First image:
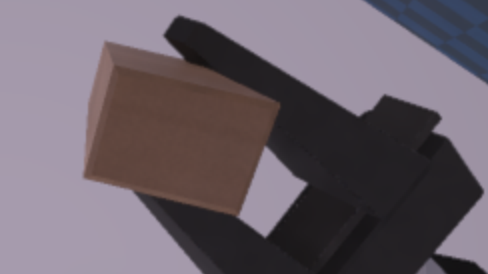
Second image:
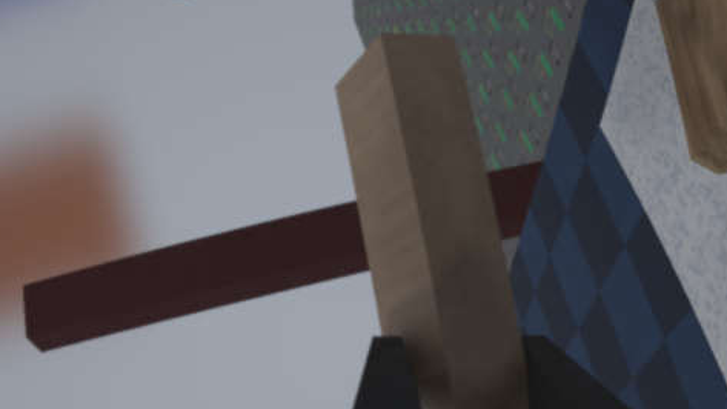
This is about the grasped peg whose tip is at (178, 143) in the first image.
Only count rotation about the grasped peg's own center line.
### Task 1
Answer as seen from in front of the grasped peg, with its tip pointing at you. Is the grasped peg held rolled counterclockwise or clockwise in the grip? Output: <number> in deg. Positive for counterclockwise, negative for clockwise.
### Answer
20
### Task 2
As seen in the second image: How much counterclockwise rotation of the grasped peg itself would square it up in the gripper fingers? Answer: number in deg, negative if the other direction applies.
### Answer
20
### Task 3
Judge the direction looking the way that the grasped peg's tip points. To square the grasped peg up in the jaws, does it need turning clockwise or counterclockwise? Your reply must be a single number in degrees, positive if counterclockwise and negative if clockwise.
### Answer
20
